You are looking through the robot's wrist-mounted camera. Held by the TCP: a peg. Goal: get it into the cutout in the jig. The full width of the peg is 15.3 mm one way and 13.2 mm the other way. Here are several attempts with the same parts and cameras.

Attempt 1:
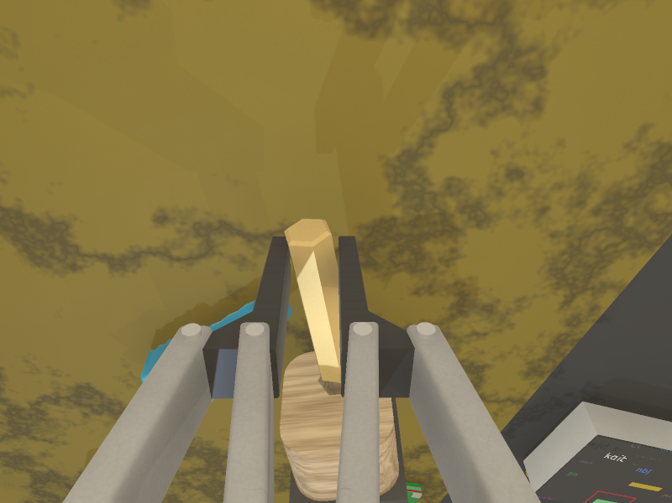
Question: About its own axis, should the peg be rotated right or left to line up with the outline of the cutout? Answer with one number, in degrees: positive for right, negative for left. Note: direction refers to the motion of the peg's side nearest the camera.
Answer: 17
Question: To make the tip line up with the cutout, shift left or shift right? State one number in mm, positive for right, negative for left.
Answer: 0.6
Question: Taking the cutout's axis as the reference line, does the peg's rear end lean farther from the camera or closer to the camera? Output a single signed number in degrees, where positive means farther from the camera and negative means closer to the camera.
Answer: -1
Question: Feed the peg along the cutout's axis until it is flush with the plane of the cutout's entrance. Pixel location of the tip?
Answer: (340, 381)
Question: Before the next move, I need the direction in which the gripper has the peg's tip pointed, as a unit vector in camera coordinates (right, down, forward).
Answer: [0.14, 0.78, 0.61]
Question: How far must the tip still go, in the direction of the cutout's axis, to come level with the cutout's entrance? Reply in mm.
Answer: 7.4 mm

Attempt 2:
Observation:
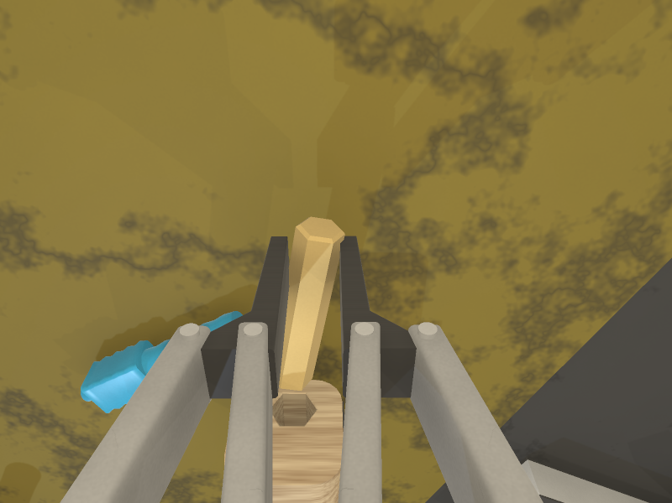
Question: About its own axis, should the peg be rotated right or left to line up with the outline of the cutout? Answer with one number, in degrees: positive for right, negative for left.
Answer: -1
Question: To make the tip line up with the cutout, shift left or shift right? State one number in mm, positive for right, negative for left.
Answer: 0.1
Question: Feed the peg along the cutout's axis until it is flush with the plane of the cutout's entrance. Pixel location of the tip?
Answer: (292, 401)
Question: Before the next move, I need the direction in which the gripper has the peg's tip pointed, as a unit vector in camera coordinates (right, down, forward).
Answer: [-0.18, 0.82, 0.54]
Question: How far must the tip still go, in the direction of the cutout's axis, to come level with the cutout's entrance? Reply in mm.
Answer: 12.6 mm

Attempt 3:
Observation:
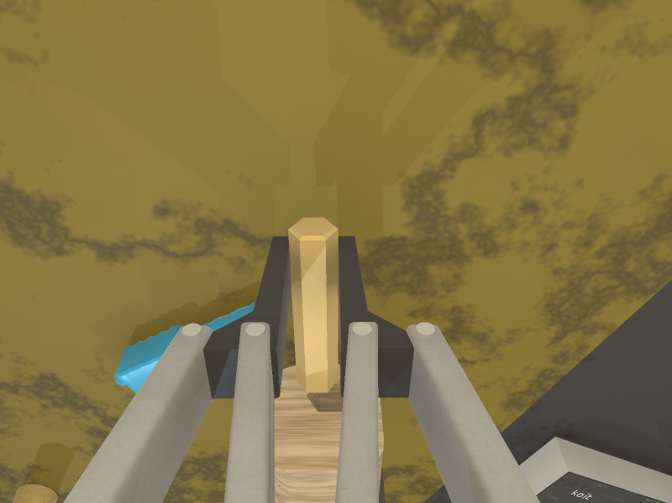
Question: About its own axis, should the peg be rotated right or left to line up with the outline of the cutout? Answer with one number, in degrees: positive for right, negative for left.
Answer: 0
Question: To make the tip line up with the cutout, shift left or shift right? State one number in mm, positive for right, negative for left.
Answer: 4.7
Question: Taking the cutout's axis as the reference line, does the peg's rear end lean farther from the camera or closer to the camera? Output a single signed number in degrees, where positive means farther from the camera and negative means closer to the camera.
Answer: 5
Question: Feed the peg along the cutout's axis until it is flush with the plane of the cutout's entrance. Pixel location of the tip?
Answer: (317, 393)
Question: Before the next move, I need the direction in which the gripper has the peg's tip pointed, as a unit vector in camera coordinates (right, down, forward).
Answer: [0.00, 0.85, 0.53]
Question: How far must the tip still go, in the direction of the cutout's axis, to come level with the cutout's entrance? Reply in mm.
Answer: 7.2 mm

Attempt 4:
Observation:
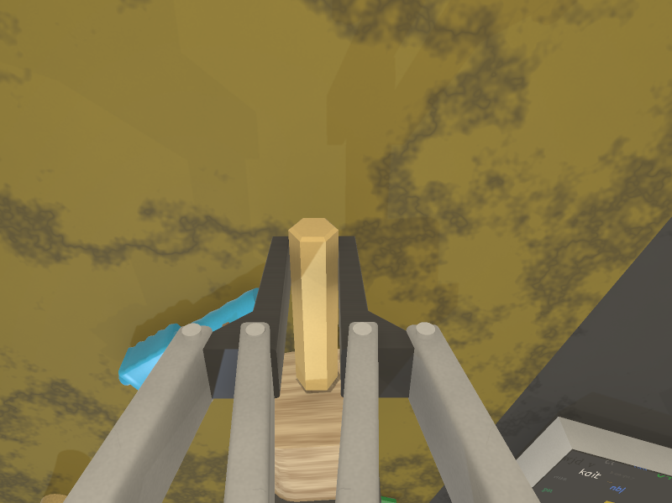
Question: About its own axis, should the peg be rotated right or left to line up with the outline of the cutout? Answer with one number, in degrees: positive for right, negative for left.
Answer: 0
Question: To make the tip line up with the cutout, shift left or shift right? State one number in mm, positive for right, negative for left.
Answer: 0.9
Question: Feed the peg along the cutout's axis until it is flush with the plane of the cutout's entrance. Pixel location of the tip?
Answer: (318, 391)
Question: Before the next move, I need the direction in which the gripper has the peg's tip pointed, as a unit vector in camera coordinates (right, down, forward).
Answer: [0.00, 0.83, 0.56]
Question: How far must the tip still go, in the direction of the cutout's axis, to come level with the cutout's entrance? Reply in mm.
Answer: 7.2 mm

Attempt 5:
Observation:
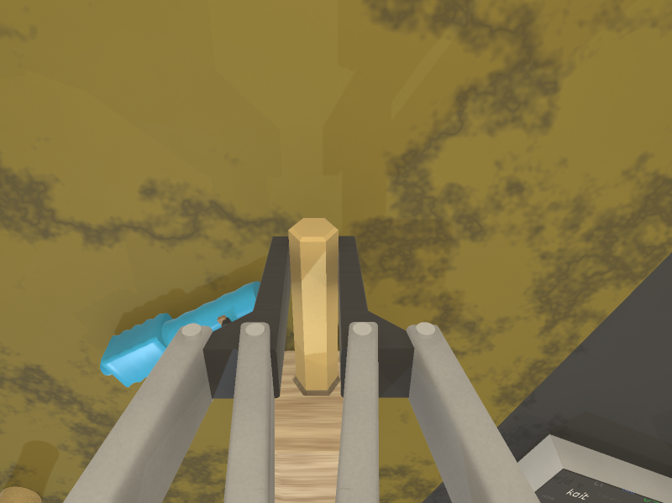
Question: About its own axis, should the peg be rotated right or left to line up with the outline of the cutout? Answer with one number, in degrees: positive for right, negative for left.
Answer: 0
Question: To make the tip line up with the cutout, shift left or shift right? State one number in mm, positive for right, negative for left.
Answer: 0.0
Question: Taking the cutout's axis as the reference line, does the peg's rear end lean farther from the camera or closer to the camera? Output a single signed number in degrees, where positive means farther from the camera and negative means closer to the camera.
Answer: 0
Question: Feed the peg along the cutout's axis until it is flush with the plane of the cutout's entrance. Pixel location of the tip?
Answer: (316, 378)
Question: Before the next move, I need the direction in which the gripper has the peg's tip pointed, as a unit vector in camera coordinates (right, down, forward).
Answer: [0.00, 0.83, 0.56]
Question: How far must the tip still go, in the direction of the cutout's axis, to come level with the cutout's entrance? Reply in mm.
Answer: 0.1 mm

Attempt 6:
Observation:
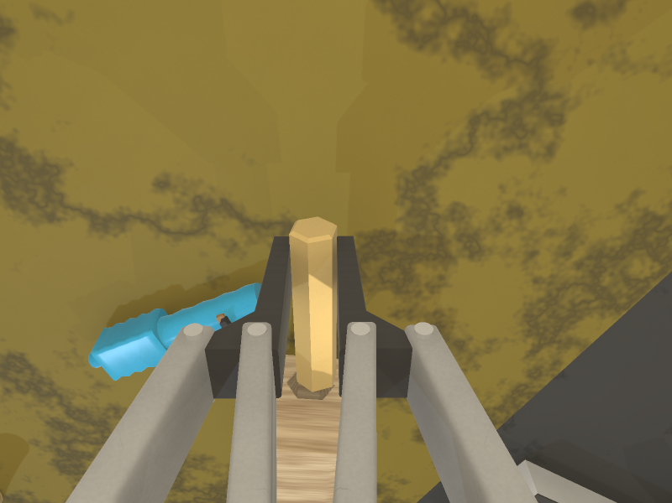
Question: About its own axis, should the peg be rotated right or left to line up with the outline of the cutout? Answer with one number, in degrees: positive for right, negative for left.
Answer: -19
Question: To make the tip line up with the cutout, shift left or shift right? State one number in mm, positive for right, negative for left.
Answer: -2.1
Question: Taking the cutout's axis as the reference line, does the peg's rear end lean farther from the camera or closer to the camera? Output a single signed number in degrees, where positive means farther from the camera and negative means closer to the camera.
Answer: -3
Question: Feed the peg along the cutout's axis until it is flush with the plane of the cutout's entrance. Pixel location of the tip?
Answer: (316, 384)
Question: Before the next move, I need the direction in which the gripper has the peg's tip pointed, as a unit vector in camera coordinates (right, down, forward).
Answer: [0.00, 0.83, 0.56]
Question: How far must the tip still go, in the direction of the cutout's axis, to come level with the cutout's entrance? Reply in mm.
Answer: 3.1 mm

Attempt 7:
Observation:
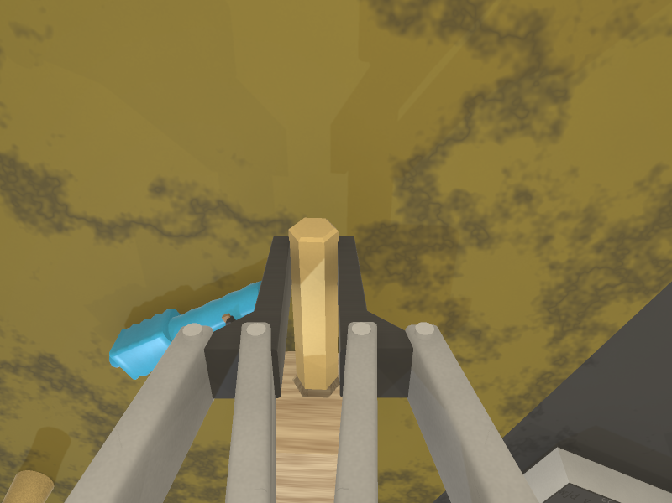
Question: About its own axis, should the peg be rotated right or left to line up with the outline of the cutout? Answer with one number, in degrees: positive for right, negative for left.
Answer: 0
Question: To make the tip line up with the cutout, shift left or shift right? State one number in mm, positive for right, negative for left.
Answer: 0.0
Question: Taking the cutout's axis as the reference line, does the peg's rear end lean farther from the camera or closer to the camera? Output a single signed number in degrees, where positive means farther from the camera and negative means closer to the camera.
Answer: 0
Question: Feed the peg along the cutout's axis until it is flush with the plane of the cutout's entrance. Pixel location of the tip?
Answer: (317, 379)
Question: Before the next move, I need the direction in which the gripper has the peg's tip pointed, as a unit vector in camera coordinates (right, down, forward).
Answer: [0.00, 0.83, 0.56]
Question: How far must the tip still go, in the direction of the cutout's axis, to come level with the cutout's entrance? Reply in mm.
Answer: 1.3 mm
